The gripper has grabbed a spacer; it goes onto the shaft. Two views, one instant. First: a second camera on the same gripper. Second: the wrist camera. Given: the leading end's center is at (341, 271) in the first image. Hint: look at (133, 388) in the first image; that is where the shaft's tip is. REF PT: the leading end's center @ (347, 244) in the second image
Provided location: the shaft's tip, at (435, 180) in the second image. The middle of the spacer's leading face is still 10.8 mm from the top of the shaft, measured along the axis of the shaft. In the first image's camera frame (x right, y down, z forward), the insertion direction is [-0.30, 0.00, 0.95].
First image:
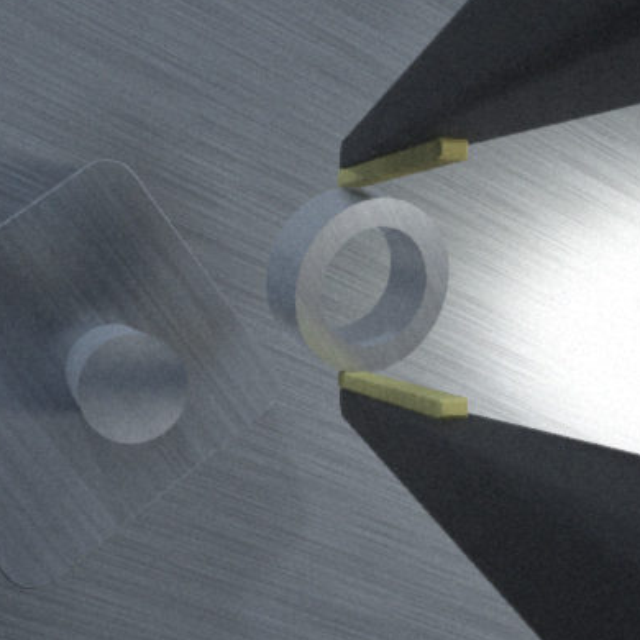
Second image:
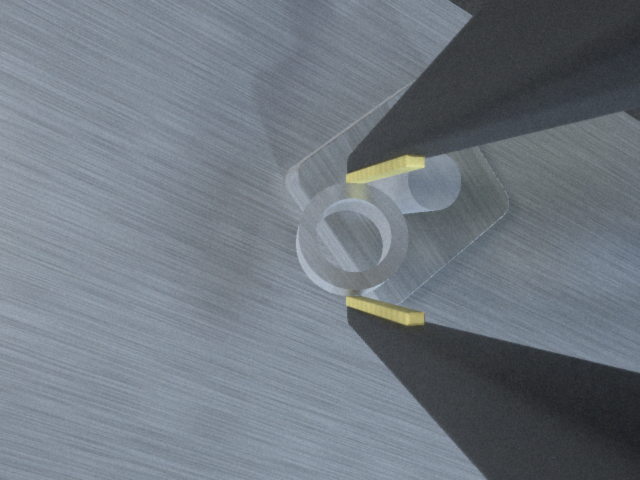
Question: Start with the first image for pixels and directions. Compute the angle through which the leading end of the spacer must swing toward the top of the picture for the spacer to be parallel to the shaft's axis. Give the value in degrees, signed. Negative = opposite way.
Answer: -14.3
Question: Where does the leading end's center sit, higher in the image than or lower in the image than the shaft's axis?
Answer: Higher
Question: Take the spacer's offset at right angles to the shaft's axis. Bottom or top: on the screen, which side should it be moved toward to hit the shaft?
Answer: bottom
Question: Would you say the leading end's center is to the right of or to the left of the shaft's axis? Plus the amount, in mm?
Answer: 31.6 mm right
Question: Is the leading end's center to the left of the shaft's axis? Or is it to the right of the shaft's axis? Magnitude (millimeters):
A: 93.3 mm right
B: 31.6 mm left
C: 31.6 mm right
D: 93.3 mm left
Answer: C
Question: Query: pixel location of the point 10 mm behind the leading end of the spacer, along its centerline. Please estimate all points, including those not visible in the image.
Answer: (375, 287)
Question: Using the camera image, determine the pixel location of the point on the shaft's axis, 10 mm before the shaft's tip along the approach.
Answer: (142, 396)
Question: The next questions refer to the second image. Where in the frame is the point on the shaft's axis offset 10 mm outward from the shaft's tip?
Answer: (452, 177)
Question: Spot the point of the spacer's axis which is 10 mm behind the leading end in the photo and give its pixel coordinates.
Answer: (353, 234)
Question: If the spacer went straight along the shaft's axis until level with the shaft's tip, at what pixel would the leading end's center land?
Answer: (334, 244)
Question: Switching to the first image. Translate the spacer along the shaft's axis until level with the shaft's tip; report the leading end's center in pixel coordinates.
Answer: (319, 272)
